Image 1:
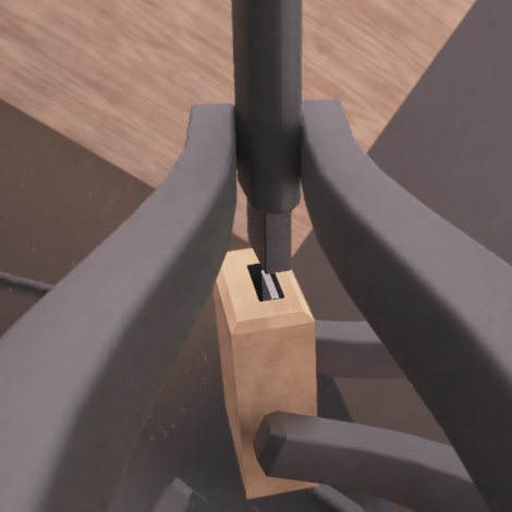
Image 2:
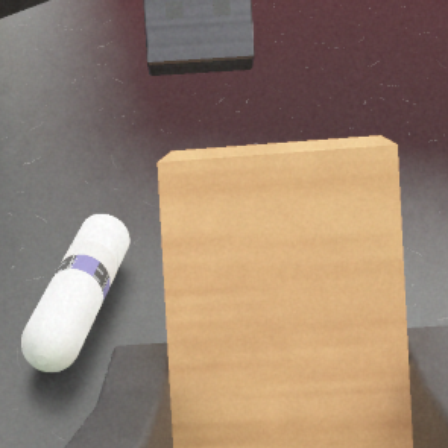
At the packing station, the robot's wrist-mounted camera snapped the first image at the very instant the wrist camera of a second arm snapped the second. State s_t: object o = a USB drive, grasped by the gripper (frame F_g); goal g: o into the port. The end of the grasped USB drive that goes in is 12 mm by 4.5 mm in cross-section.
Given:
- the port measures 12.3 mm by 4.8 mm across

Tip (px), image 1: (268, 254)
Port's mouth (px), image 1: (265, 280)
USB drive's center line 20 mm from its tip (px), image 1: (267, 147)
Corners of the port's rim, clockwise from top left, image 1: (246, 265), (270, 261), (285, 297), (259, 302)
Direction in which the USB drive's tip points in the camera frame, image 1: [0.05, 0.88, 0.47]
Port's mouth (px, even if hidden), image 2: (269, 154)
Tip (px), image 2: (200, 67)
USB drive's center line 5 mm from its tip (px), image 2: (198, 22)
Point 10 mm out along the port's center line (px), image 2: (265, 65)
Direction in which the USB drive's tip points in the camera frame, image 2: [0.06, 1.00, 0.06]
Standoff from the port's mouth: 10.5 mm
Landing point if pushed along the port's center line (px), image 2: (206, 160)
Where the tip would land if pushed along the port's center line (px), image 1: (271, 303)
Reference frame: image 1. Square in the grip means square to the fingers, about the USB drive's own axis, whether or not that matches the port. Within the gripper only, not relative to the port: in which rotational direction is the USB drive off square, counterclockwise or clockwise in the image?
Counterclockwise
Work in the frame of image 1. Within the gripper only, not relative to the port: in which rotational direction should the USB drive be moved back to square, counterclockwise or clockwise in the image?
Clockwise
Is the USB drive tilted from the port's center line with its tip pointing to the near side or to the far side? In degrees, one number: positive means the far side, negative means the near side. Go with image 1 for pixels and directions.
-0.4
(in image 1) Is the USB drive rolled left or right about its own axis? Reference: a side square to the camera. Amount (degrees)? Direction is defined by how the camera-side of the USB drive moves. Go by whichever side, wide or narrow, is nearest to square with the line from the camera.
15.4° right
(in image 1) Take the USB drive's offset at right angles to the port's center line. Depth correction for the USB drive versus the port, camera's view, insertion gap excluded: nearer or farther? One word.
farther
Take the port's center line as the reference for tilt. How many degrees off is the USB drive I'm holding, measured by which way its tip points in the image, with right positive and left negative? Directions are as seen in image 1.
-2.2°
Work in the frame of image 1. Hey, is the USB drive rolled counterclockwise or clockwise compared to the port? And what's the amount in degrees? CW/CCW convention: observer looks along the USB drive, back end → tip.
3.3° counterclockwise
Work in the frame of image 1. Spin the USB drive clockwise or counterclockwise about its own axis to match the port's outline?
Clockwise
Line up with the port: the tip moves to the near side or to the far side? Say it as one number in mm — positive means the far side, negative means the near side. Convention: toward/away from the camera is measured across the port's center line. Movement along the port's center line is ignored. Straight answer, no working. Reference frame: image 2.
-0.4
